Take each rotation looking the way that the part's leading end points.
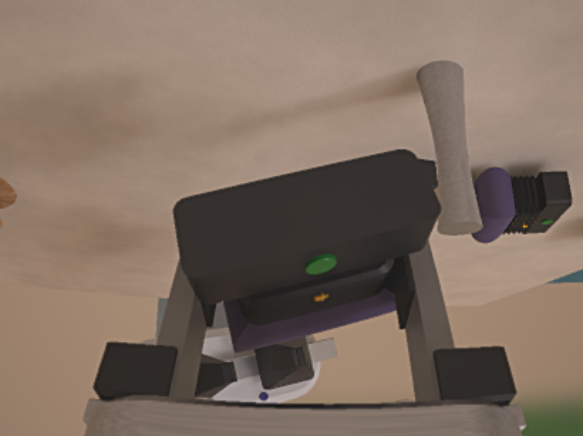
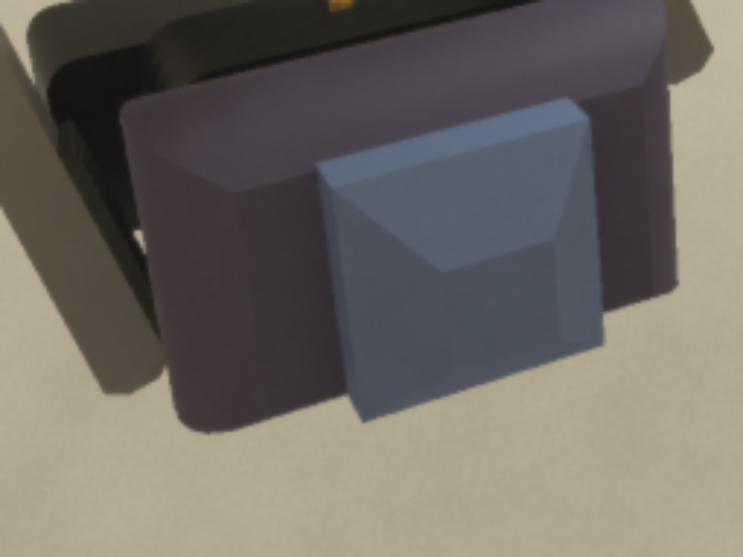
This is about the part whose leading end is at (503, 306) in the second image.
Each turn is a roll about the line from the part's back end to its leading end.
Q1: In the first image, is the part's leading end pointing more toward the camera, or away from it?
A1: away
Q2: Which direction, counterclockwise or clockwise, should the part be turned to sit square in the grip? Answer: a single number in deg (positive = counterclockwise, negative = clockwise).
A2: -16
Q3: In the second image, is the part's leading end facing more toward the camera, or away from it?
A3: toward
